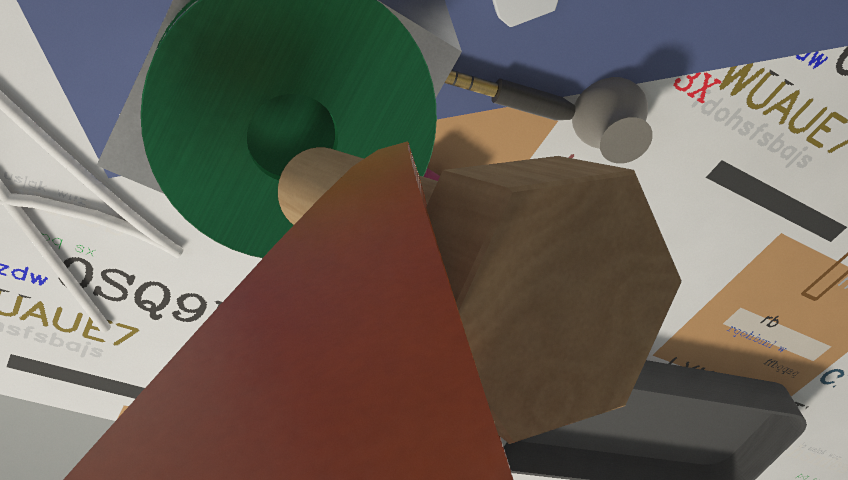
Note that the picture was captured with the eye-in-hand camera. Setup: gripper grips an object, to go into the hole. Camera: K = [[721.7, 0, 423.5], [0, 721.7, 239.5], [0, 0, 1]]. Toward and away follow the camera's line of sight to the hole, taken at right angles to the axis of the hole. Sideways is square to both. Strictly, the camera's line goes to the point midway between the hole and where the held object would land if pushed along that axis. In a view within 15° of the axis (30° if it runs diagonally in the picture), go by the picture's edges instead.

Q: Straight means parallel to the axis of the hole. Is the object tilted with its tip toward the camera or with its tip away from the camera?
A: It's tilted 3° with its tip away from the camera.

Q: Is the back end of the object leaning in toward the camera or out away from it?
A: toward

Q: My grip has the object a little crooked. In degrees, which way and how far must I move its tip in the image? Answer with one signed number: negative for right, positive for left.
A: -14°

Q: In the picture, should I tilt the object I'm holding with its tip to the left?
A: No

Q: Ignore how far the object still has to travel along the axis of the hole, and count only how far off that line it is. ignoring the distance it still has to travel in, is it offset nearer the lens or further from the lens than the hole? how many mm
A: further from the lens, 5.5 mm

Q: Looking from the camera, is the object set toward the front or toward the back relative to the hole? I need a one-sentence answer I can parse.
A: It is set toward the back.

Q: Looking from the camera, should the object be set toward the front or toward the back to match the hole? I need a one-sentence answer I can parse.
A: It should be set toward the front.
